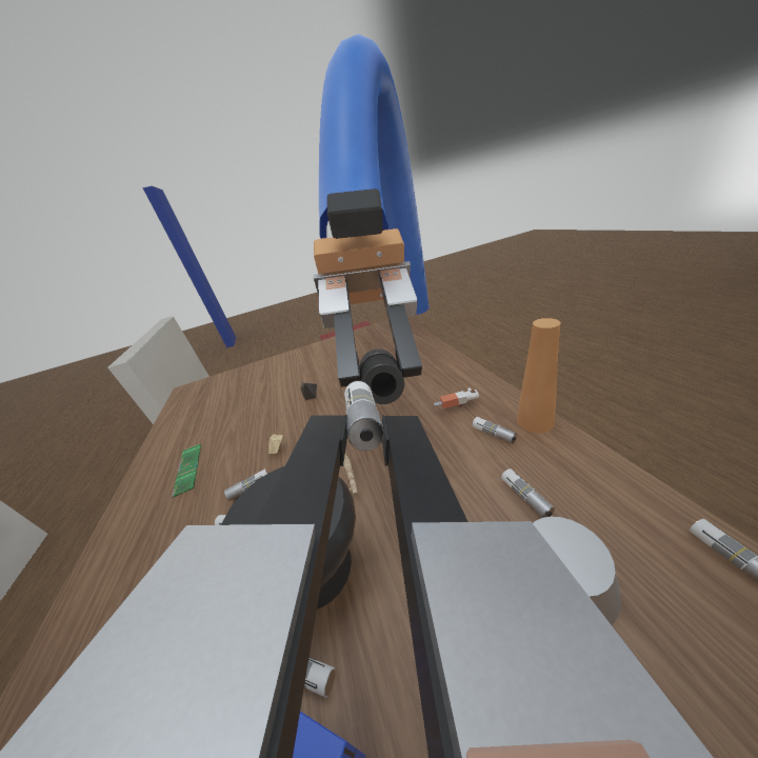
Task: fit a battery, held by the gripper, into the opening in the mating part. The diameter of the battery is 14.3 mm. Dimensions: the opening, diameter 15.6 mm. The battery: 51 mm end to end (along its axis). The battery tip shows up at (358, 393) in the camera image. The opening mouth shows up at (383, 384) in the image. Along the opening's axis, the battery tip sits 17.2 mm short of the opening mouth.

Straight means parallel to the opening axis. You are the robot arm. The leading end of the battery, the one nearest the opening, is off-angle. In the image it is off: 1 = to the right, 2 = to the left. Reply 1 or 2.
2

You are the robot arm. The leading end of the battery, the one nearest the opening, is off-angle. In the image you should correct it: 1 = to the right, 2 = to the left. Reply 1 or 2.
1

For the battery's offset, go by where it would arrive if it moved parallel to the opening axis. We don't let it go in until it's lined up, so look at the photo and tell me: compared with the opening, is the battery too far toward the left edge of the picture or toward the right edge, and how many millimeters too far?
Toward the left edge, 15.5 mm

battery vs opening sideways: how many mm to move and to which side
15.5 mm, right

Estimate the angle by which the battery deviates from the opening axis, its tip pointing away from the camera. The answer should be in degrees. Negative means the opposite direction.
-1

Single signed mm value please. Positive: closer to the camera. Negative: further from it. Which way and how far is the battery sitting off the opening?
2.5
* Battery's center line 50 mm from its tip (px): (366, 434)
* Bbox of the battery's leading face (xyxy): [344, 381, 370, 405]
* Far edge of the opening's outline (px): (385, 396)
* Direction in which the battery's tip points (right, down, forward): [-0.13, -0.26, 0.96]
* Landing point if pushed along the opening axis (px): (357, 385)
